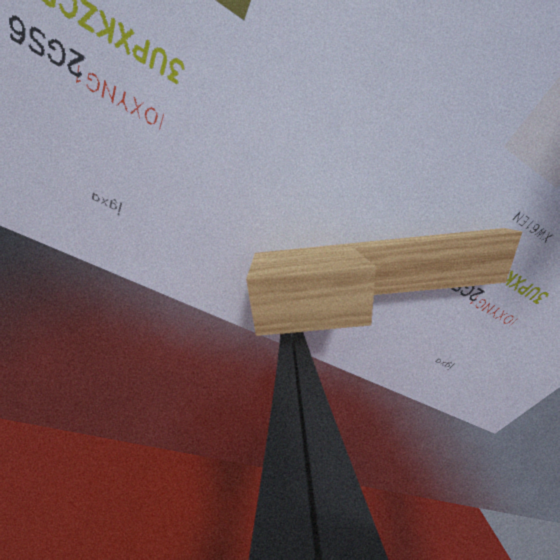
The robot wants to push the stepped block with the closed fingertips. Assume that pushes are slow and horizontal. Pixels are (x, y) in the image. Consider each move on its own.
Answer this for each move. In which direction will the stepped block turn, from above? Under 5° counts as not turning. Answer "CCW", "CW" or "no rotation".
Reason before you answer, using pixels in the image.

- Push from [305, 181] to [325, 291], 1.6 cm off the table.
Center of mass: [344, 278]
Looking along the push, its line passes 1.2 cm right of the center of mass.
Pushing on the right turns it counterclockwise.
Answer: CCW

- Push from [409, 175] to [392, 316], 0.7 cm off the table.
Center of mass: [344, 278]
Looking along the push, its line passes 3.4 cm left of the center of mass.
Pushing on the left turns it clockwise.
Answer: CW

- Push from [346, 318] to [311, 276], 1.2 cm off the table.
Center of mass: [344, 278]
Looking along the push, its line passes 1.4 cm left of the center of mass.
Pushing on the left turns it clockwise.
Answer: CW

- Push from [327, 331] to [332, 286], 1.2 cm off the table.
Center of mass: [344, 278]
Looking along the push, its line passes 0.5 cm left of the center of mass.
Pushing on the left turns it clockwise.
Answer: CW

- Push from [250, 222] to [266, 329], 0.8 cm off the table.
Center of mass: [344, 278]
Looking along the push, its line passes 4.9 cm right of the center of mass.
Pushing on the right turns it counterclockwise.
Answer: CCW

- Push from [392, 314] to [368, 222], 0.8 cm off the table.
Center of mass: [344, 278]
Looking along the push, its line passes 2.2 cm right of the center of mass.
Pushing on the right turns it counterclockwise.
Answer: CCW
